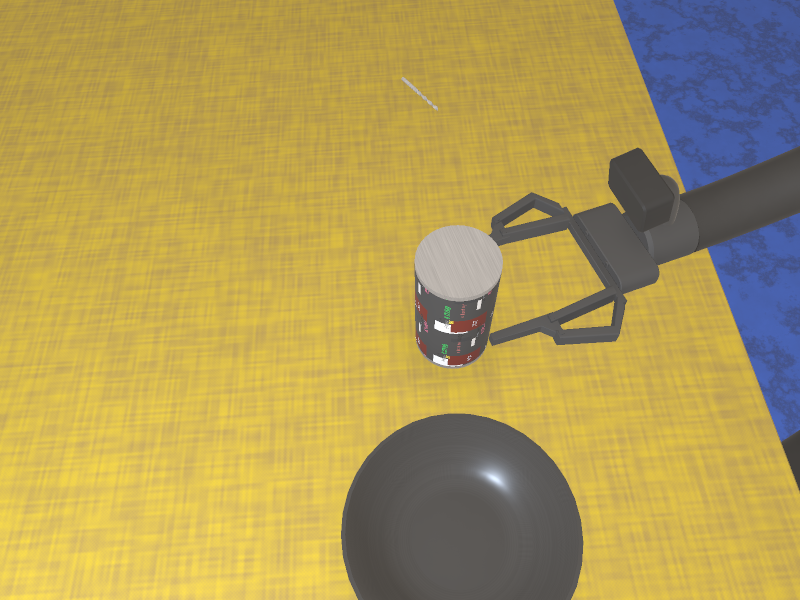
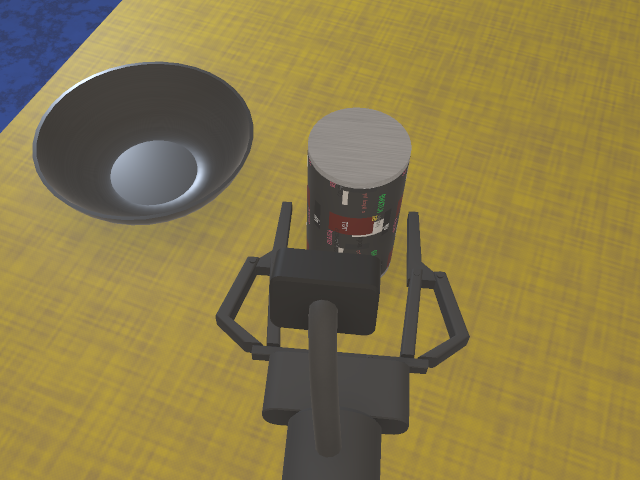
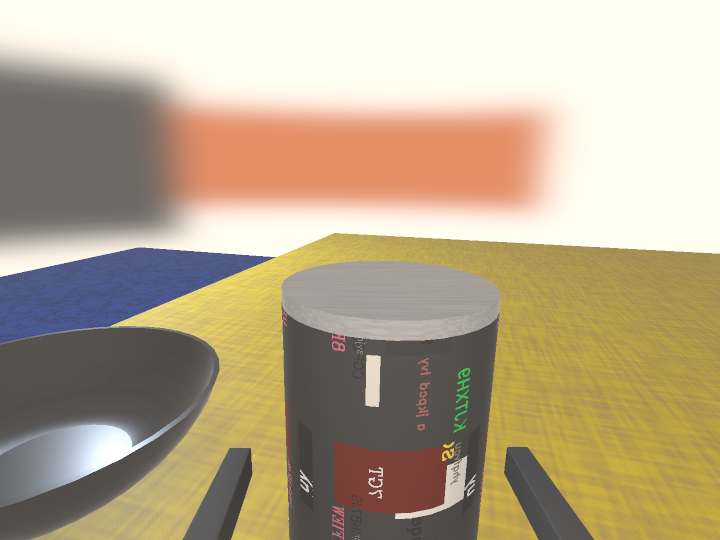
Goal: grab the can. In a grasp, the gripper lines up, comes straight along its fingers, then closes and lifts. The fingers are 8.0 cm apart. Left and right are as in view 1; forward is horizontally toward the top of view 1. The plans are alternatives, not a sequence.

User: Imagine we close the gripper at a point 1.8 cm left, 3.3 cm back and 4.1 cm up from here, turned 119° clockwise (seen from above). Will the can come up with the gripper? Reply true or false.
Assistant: false

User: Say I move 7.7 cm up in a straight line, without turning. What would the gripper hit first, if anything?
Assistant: Nothing

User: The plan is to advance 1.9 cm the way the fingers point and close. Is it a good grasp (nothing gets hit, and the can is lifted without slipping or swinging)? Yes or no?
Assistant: Yes
